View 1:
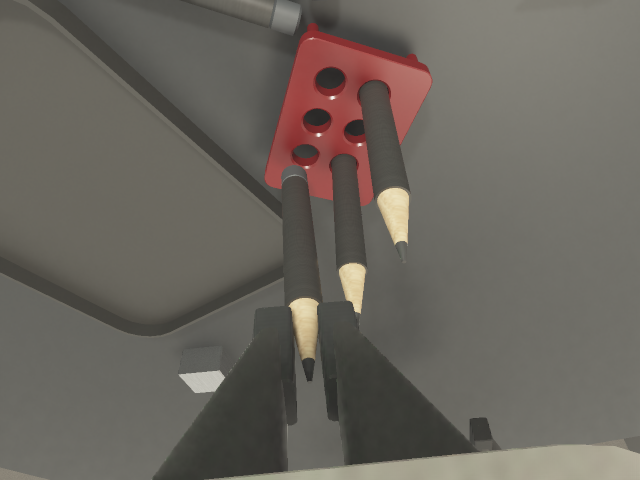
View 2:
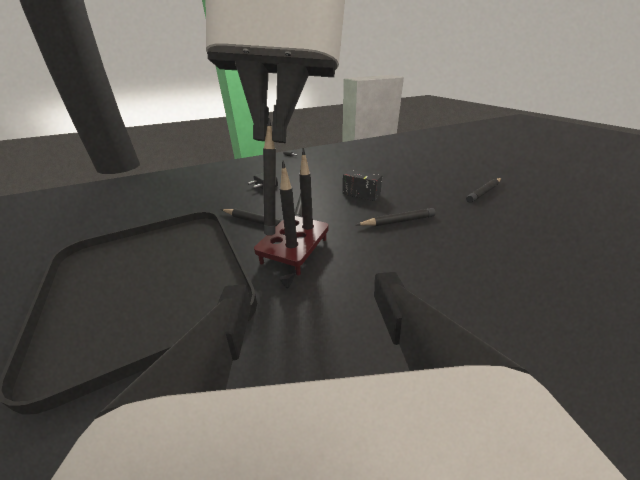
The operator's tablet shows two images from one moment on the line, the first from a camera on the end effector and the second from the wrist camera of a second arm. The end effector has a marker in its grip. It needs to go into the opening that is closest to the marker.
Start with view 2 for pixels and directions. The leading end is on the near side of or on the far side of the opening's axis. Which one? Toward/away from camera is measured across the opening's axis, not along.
Near side
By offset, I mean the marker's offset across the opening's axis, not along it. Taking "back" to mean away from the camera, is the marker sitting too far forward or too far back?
too far forward
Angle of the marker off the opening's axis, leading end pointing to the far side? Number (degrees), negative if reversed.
-9
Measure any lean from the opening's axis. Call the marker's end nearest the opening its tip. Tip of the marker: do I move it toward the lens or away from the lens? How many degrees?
Away from the lens, 9°
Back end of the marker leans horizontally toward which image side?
Right
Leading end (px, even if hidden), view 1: (294, 175)
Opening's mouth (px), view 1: (305, 156)
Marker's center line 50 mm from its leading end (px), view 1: (298, 239)
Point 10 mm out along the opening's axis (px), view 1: (305, 170)
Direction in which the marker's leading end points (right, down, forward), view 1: [-0.08, -0.59, 0.80]
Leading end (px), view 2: (269, 233)
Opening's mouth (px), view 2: (276, 240)
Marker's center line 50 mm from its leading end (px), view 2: (269, 187)
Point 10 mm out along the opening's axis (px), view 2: (275, 232)
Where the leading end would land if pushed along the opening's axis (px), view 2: (271, 241)
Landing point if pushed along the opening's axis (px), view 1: (294, 161)
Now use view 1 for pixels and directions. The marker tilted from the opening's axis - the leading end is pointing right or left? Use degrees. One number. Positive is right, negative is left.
-3
